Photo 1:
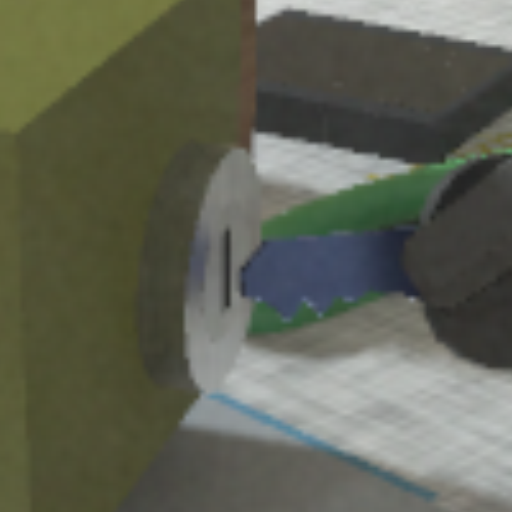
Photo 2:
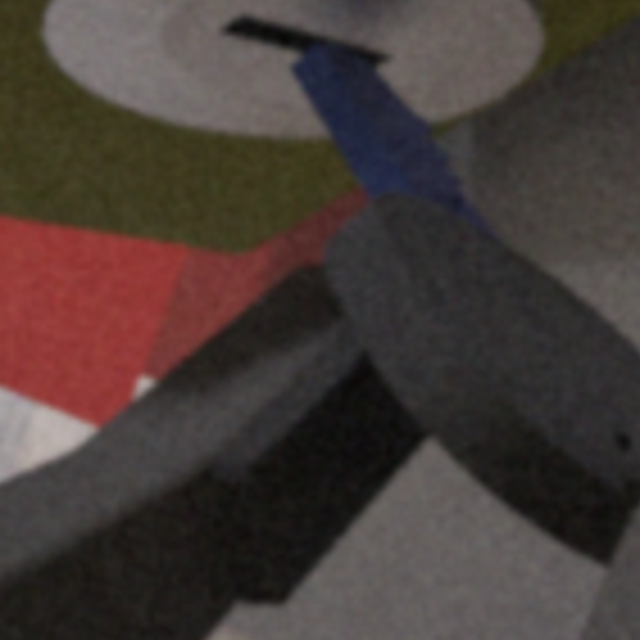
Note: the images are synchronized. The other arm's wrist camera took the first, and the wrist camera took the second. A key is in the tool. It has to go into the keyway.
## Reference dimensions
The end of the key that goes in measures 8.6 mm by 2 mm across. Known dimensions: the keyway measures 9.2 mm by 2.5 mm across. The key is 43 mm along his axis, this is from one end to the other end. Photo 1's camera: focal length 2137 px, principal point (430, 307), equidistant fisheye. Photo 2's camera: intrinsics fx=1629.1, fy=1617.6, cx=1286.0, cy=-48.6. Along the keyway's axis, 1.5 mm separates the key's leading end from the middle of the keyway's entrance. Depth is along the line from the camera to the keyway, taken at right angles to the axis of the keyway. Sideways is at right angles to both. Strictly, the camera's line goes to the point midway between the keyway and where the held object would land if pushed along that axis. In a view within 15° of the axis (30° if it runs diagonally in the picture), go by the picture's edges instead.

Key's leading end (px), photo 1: (241, 283)
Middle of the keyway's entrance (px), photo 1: (225, 270)
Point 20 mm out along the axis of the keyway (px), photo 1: (416, 297)
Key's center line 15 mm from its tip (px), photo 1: (378, 272)
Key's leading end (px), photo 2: (342, 66)
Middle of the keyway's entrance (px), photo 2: (309, 43)
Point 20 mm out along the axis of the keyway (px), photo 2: (283, 367)
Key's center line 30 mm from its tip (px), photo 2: (544, 372)
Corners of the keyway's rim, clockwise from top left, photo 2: (216, 31), (241, 12), (395, 55), (370, 71)
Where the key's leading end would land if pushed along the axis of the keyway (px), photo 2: (344, 45)
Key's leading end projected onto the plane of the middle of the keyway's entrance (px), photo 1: (228, 281)
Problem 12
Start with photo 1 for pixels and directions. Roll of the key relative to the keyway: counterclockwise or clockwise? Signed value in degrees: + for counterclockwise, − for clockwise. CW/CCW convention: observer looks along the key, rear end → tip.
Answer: -19
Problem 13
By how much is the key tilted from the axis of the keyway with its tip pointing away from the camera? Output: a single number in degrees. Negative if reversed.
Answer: -33
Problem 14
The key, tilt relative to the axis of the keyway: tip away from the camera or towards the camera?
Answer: Towards
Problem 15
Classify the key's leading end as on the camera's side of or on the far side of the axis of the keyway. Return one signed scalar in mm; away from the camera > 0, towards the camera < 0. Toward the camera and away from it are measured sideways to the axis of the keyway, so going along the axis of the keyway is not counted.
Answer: 1
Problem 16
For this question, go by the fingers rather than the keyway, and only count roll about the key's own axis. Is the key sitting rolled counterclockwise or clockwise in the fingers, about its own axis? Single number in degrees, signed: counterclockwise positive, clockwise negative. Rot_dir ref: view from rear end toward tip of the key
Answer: 24
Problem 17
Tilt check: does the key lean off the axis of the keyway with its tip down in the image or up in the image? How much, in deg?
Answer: Down, 12 degrees
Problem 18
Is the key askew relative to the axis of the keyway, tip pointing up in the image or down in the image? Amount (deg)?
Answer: Down, 12 degrees
